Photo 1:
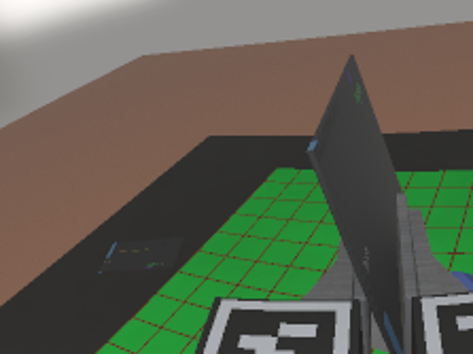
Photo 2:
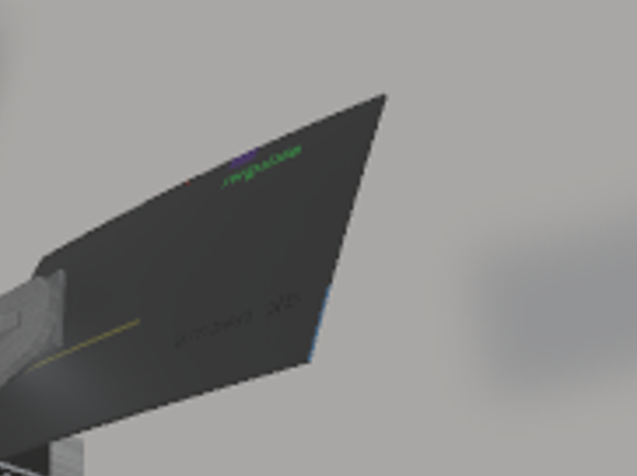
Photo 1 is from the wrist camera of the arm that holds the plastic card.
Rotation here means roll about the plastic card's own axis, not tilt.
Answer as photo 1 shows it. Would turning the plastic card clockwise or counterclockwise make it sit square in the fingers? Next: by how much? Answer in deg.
Clockwise, 16°
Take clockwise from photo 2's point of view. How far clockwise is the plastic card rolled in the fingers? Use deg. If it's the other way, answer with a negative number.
16
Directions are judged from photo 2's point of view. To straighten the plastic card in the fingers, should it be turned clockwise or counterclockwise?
Counterclockwise
